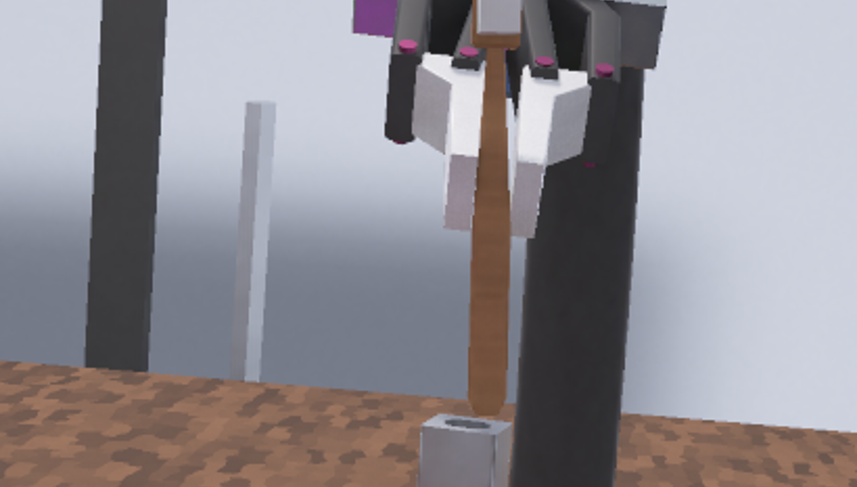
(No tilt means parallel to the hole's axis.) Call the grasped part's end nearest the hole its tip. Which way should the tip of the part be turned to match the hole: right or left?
Left

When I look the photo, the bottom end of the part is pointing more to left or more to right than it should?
right

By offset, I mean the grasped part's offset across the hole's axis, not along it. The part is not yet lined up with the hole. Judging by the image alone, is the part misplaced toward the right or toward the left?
Toward the right

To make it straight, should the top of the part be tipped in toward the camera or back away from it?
It should be tipped 3 degrees in toward the camera.

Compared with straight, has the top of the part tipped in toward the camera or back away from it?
It has tipped 3 degrees back away from the camera.

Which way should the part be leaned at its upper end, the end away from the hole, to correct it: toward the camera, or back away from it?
Toward the camera
